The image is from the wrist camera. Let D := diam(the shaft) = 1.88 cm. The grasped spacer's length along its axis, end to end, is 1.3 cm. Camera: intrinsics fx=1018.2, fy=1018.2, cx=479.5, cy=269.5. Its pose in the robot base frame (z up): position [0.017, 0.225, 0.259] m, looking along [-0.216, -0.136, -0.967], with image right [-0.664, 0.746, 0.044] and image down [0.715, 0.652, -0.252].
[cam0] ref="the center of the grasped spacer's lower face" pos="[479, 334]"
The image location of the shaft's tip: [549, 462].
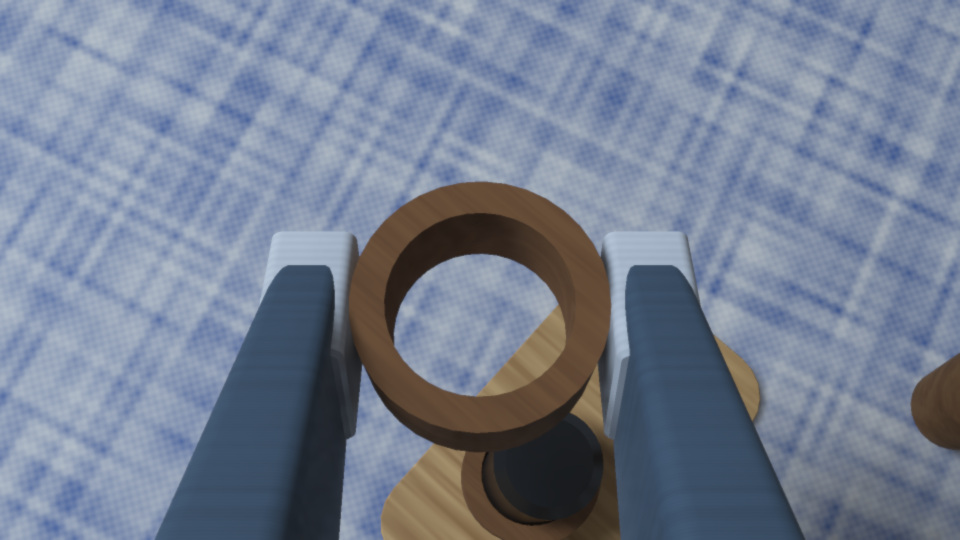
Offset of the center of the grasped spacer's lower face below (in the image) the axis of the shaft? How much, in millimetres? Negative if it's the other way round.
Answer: -10.9
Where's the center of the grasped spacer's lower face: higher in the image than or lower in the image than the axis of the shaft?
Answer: higher
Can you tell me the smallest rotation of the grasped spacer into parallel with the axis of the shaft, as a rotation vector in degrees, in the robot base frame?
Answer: [-5, 2, 0]
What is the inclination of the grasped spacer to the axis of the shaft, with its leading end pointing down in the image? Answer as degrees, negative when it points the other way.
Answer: 4.3
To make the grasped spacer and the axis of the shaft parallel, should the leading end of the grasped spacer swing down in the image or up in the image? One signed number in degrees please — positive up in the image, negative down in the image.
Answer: 4.3
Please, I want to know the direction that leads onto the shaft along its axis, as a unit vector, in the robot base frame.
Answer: [0.00, 0.00, -1.00]
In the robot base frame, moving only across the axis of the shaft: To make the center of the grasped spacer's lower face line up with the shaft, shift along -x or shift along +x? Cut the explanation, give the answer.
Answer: -x
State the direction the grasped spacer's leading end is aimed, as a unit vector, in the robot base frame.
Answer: [0.03, 0.08, -1.00]
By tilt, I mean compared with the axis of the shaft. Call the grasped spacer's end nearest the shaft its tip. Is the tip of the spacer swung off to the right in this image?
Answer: Yes.
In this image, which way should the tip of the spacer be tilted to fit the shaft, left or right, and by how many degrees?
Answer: Left, 2.5 degrees
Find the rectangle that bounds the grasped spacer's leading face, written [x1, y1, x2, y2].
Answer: [363, 225, 597, 452]
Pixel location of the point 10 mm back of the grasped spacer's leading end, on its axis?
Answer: [479, 310]
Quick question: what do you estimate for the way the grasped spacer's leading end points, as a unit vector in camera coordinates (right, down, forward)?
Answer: [0.00, 0.32, 0.95]
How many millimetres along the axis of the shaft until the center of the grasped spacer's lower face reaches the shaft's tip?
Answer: Hard to tell when looking along the axis: probably 46 to 64 mm. A side view would settle it.
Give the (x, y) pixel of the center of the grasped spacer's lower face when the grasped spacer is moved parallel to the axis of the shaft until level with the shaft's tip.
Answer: [465, 396]
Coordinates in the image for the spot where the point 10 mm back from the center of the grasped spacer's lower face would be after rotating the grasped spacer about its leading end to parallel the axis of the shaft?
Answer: [484, 317]
